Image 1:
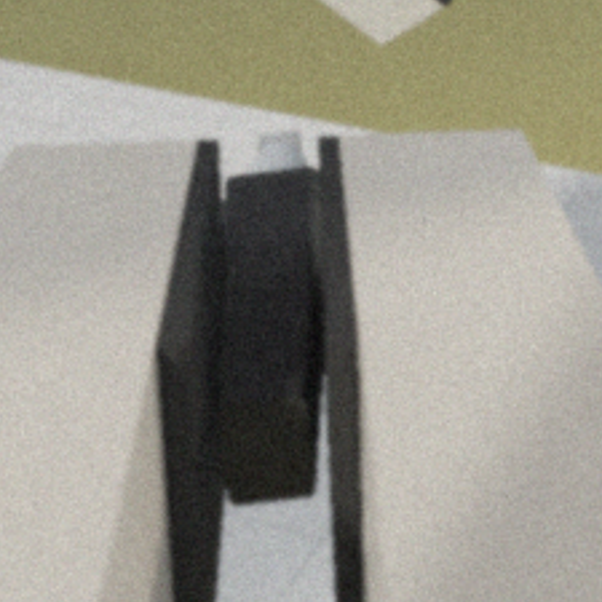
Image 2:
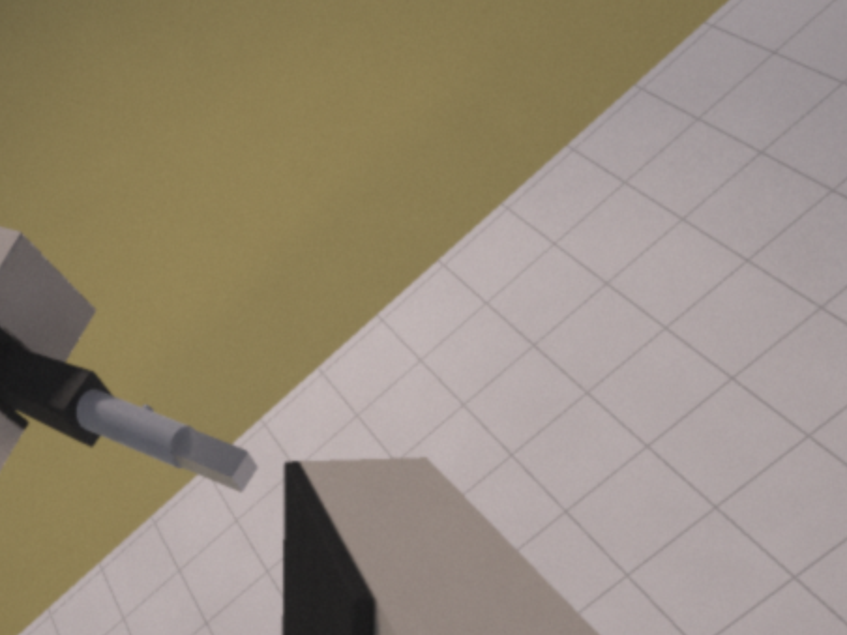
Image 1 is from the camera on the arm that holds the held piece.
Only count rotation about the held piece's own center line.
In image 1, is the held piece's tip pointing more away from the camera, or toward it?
away
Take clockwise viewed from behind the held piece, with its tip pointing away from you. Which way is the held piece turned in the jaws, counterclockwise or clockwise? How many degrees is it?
counterclockwise, 5°
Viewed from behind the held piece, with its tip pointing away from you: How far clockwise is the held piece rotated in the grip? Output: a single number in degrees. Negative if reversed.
-5
